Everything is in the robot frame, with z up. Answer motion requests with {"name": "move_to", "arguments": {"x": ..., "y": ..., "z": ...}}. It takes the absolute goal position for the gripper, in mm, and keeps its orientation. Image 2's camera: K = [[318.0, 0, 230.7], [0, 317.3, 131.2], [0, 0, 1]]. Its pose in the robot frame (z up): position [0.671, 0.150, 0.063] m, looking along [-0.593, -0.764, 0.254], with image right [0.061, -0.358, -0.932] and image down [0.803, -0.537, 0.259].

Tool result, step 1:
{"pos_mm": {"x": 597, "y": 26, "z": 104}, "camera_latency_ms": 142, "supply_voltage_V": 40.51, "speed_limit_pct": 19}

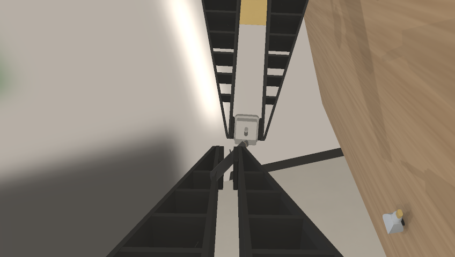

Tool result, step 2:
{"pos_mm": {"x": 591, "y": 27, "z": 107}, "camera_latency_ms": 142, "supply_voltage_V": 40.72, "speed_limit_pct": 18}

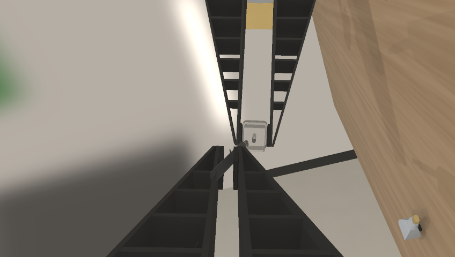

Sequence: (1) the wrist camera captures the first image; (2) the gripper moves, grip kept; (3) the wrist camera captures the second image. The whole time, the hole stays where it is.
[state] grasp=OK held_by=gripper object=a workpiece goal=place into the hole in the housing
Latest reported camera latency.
142 ms
